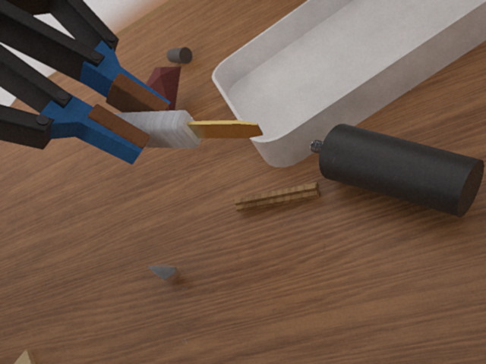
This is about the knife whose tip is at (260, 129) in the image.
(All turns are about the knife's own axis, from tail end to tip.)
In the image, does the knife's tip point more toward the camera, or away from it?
Toward
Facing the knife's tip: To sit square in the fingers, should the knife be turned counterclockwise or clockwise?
Clockwise
